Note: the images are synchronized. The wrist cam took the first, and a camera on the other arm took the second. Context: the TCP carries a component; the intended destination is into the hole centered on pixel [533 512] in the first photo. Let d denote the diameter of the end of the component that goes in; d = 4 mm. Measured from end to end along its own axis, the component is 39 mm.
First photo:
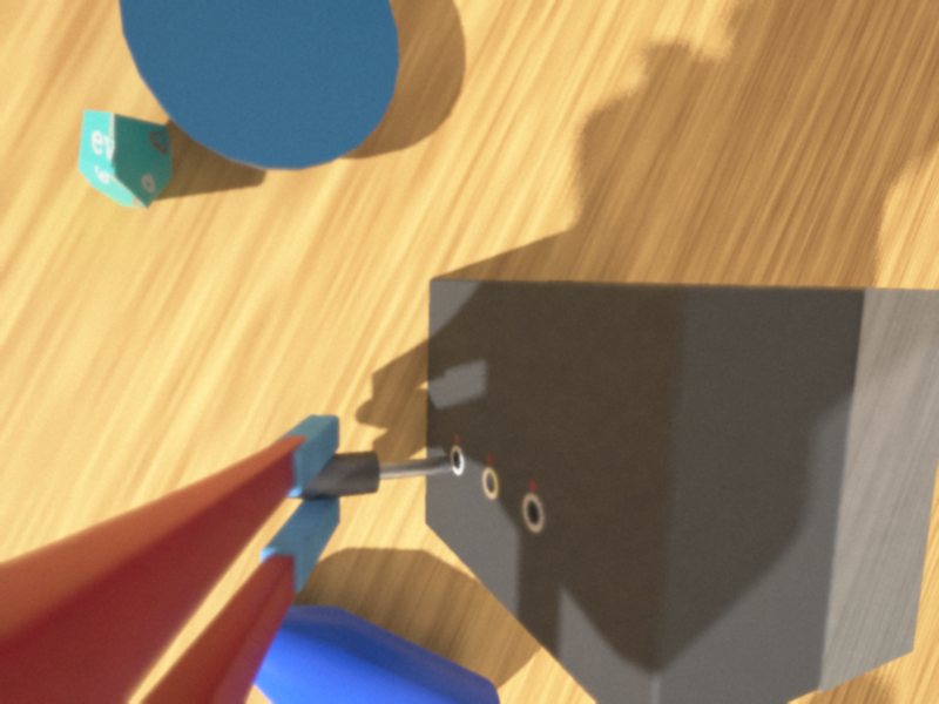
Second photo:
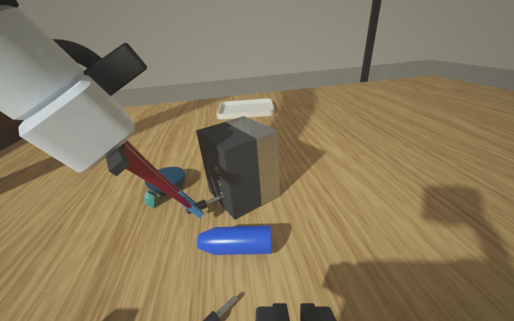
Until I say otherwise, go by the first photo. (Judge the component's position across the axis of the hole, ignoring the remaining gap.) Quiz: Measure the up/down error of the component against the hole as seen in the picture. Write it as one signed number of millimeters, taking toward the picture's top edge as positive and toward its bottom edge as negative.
+12.0 mm
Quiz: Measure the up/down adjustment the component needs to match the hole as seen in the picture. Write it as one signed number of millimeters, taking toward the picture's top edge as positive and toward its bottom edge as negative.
-12.0 mm
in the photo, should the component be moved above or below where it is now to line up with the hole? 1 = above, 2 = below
2
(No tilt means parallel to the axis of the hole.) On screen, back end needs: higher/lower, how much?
Lower, 2°
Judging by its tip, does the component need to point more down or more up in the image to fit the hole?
up
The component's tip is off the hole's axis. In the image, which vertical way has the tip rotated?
Down
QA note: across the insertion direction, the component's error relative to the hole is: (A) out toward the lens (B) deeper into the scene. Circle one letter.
B
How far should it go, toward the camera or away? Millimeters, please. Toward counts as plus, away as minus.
+31.8 mm
